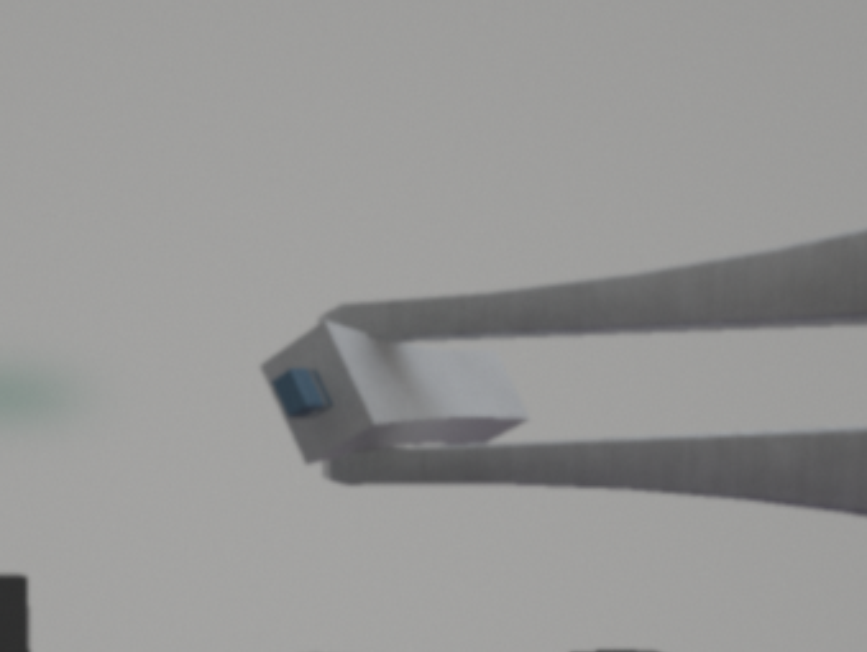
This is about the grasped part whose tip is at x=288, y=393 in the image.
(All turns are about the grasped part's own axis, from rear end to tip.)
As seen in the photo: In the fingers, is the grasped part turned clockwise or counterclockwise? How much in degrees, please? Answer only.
Counterclockwise, 26°
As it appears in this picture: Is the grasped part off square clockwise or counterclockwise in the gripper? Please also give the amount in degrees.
Counterclockwise, 26°
